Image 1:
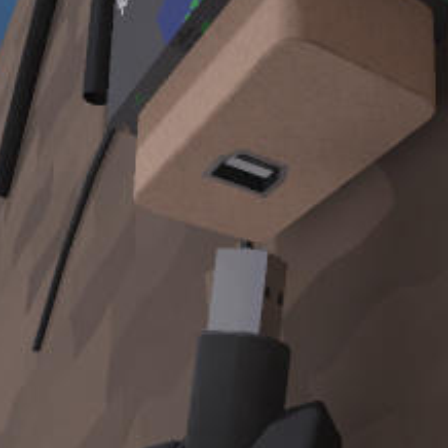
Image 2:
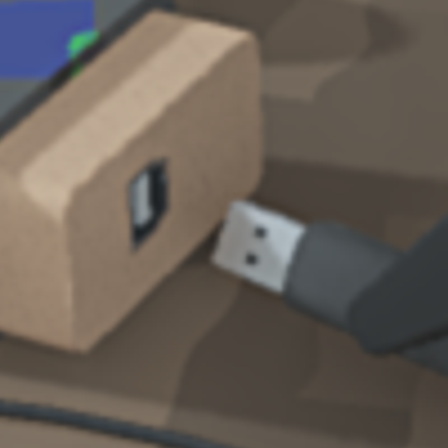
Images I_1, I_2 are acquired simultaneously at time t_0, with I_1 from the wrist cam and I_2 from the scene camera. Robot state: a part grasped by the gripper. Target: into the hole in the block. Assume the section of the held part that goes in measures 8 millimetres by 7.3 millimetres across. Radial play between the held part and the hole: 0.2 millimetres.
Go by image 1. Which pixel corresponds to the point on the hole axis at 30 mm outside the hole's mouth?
x=244, y=371
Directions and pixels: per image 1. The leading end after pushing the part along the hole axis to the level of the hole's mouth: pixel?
x=257, y=175
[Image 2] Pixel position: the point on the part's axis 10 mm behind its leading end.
x=300, y=260
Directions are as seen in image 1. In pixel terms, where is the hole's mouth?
x=249, y=172
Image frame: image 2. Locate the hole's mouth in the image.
x=149, y=200
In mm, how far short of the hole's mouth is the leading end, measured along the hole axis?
13 mm
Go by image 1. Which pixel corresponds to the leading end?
x=255, y=256
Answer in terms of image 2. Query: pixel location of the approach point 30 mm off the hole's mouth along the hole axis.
x=362, y=257
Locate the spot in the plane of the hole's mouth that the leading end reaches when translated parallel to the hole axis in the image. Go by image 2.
x=149, y=209
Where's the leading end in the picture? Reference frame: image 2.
x=238, y=233
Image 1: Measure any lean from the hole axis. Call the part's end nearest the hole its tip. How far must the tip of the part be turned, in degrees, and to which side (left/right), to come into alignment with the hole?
5 degrees, left
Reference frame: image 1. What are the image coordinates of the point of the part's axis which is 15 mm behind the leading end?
x=243, y=360
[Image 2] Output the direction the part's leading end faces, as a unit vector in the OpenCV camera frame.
[-0.78, -0.40, 0.49]
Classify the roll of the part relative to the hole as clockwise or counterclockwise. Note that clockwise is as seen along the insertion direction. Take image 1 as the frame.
clockwise
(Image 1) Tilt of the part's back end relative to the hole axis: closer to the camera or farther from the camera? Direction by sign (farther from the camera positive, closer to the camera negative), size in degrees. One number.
10
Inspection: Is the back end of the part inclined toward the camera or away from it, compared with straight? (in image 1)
The back end is inclined 10° away from the camera.
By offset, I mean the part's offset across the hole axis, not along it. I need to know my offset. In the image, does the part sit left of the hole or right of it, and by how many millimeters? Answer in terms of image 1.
Right of it, 1 mm
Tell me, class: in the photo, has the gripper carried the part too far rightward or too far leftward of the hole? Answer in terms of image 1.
It has carried it too far rightward.
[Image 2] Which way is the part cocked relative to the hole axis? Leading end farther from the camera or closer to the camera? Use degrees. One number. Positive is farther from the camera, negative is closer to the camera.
9
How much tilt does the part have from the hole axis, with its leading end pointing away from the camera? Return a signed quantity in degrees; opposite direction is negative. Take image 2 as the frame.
9
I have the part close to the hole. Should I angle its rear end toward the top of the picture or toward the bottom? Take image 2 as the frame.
Top
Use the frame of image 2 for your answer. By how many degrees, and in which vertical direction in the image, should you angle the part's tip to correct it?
7° down
